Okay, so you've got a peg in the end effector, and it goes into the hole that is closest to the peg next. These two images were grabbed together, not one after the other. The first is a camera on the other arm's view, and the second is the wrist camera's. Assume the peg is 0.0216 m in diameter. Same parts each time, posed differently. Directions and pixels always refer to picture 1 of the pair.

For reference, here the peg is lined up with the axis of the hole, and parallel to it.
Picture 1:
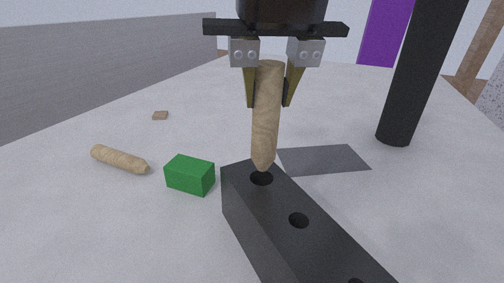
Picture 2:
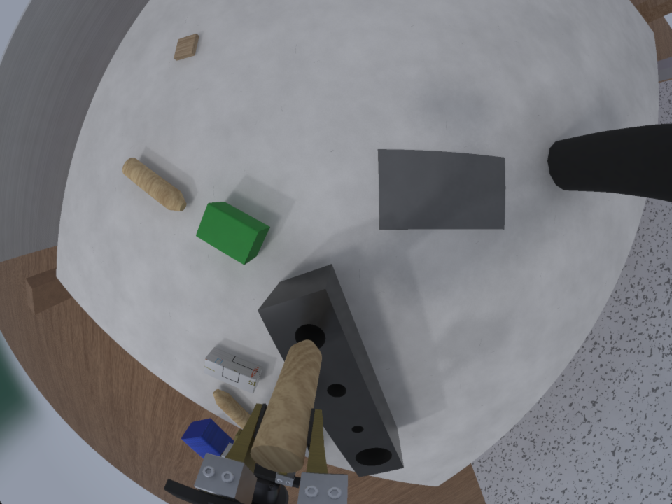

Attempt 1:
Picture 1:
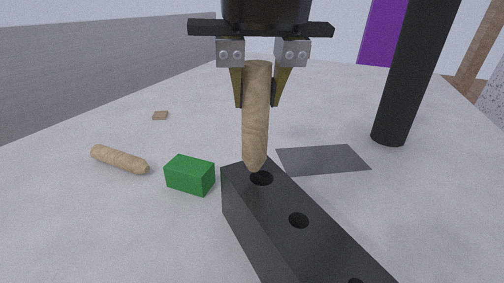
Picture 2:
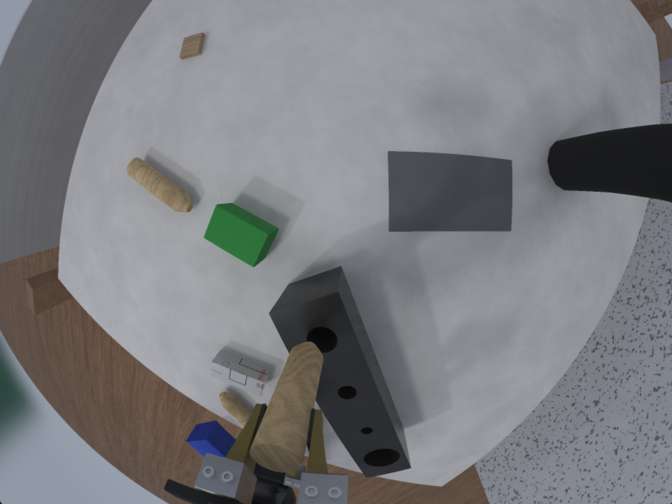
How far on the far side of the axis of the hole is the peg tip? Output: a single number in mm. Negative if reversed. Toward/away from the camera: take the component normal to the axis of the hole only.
-1.3
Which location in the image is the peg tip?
[253, 169]

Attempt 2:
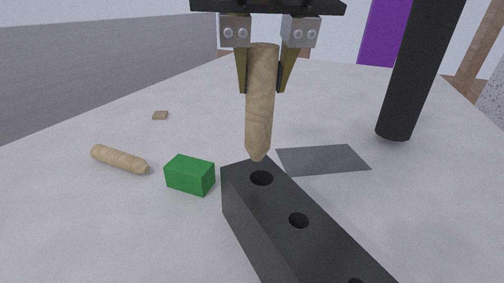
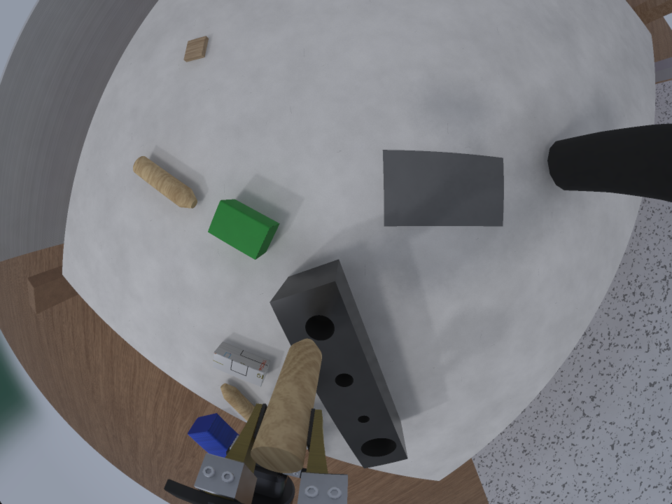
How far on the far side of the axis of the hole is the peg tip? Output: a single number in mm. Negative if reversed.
-1.7
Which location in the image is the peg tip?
[256, 158]

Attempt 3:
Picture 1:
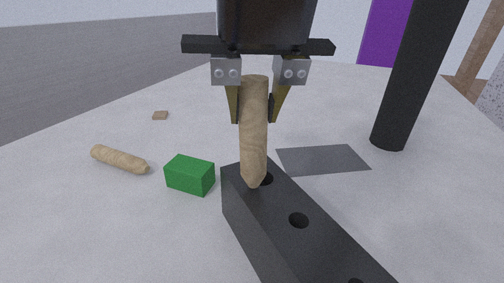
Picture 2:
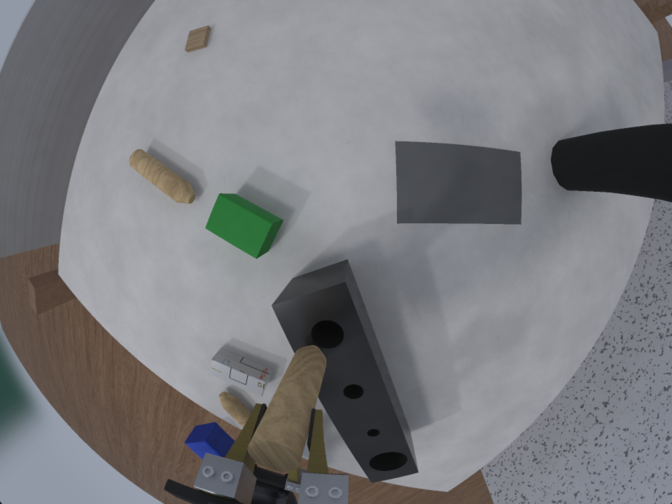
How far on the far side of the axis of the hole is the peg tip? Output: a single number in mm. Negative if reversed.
-13.6
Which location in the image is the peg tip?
[253, 184]

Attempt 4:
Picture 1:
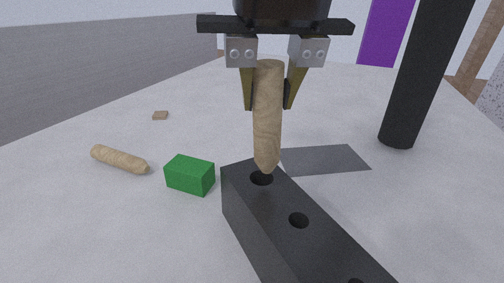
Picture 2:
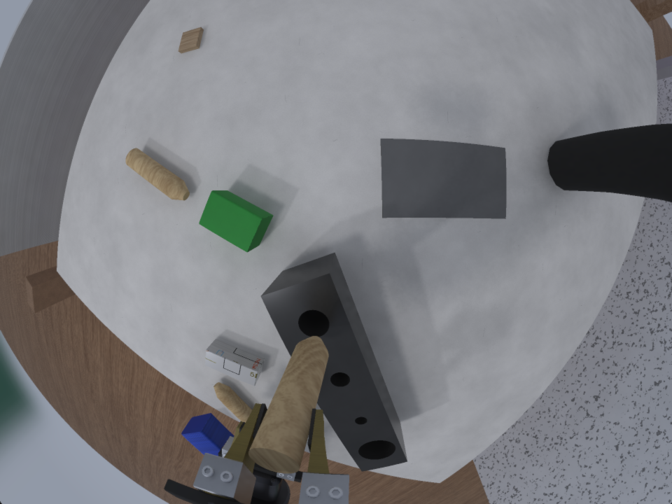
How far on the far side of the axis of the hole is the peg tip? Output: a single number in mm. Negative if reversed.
-5.5
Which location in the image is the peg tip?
[266, 170]

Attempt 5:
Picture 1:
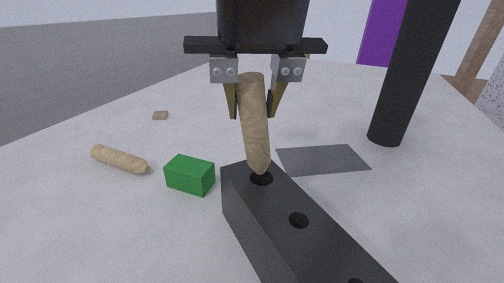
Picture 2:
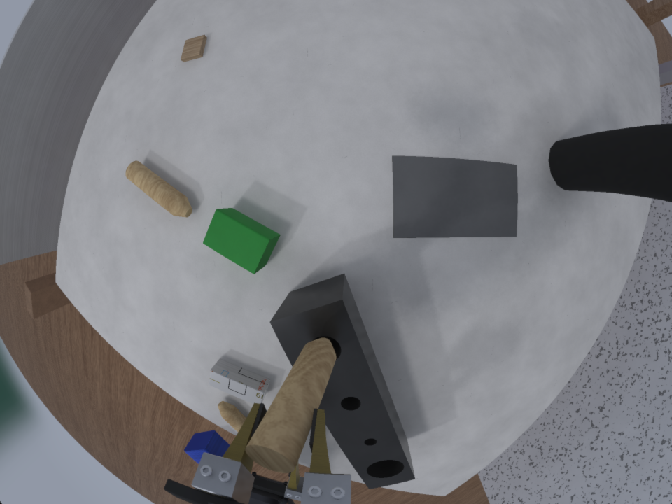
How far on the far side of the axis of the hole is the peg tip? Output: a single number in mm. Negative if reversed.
6.5
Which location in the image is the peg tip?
[260, 170]
